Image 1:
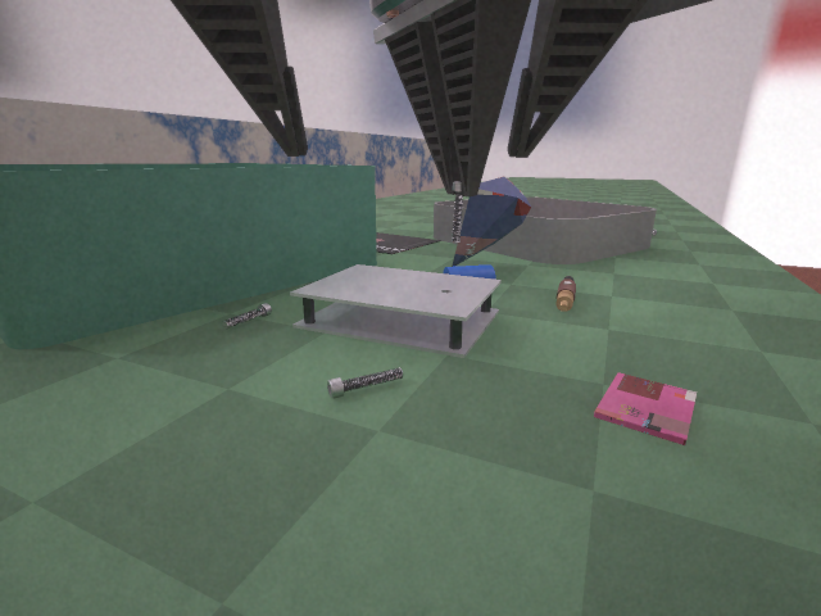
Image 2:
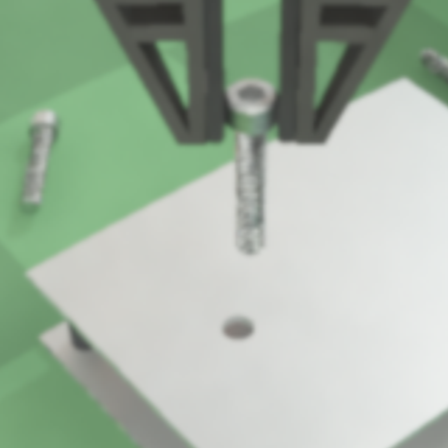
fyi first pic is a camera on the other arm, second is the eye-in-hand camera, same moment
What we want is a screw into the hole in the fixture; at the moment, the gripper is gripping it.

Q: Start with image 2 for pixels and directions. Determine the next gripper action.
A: Tilt the screw's top 2 degrees to the far side, pivoting on its leading end. Shift the screw 1.7 mm left and 5.1 mm to the far side. Then slide it straight in.
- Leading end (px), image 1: [455, 241]
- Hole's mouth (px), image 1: [446, 291]
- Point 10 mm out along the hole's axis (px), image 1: [447, 269]
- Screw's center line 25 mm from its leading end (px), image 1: [459, 183]
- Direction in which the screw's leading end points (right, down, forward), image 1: [-0.04, 0.95, 0.30]
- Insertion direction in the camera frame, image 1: [-0.01, 0.95, 0.32]
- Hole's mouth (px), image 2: [238, 327]
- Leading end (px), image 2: [250, 245]
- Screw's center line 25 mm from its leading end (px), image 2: [251, 97]
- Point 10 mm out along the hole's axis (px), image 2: [237, 280]
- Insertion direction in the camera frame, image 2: [-0.01, 0.53, 0.85]
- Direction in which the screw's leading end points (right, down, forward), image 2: [-0.01, 0.50, 0.87]
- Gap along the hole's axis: 21.9 mm
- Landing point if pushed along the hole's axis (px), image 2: [250, 354]
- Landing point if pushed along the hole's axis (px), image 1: [454, 288]
